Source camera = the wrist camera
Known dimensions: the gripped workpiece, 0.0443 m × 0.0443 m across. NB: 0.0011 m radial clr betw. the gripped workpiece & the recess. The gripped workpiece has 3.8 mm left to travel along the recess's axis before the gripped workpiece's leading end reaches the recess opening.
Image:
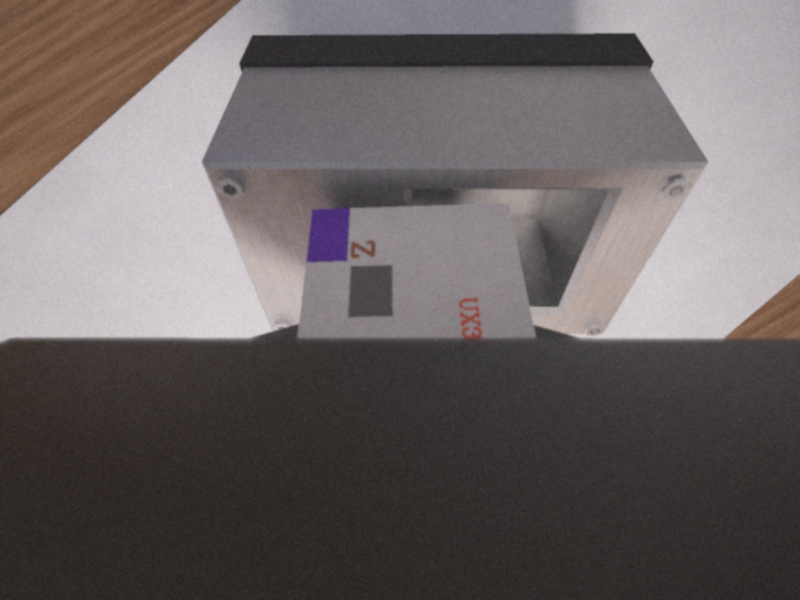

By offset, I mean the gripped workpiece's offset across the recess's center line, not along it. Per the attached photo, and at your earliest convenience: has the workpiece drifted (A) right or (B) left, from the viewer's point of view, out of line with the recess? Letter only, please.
B
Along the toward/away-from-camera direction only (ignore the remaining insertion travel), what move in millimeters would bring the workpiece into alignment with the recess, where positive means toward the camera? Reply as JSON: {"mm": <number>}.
{"mm": -5.5}
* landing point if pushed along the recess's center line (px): (410, 254)
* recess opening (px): (496, 261)
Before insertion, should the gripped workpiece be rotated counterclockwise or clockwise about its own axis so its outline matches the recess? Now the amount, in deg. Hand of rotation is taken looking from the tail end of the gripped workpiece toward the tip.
1° clockwise
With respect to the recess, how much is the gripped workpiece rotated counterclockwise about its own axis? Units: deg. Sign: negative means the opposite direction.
1
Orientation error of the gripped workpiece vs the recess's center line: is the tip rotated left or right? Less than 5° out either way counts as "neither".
neither
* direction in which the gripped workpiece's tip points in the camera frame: [-0.02, -0.84, 0.54]
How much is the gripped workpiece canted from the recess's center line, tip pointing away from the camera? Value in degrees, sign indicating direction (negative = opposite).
-5
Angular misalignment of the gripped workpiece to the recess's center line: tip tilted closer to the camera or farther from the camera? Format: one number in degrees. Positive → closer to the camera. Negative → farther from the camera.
5
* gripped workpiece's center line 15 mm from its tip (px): (412, 313)
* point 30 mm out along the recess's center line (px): (510, 356)
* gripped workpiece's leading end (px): (410, 265)
